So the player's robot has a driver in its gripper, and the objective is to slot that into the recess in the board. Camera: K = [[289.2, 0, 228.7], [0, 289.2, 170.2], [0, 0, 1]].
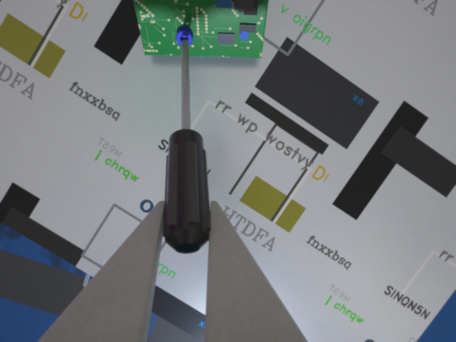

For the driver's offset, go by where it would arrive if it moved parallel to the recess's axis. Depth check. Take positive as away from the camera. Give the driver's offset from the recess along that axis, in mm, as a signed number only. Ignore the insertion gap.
-2.3
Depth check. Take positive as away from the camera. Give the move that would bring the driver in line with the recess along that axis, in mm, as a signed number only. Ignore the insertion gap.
+2.3
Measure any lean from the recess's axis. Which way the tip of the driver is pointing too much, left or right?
It points too much to the left.
